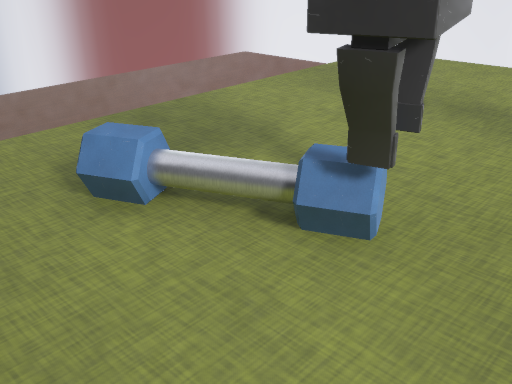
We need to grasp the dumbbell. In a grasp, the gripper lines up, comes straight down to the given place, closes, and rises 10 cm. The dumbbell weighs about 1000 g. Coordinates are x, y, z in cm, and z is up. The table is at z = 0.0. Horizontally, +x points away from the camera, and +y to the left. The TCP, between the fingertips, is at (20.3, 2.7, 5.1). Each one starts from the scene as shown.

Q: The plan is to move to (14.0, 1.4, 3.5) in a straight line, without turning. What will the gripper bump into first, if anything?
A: Nothing

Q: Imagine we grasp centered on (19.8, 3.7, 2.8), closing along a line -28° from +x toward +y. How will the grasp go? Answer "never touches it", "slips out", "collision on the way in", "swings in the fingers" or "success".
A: slips out

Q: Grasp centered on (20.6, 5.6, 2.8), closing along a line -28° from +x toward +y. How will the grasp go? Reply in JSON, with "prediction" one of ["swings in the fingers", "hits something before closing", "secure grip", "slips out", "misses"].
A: {"prediction": "slips out"}

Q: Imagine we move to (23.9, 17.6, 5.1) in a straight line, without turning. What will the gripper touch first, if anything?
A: Nothing

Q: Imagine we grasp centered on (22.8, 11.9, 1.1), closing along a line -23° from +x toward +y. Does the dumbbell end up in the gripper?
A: Yes.

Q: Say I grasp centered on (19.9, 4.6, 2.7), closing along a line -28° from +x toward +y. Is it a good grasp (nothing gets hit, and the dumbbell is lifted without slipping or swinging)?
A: No

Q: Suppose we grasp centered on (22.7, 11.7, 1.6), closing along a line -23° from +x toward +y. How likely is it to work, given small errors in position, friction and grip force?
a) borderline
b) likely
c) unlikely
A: b
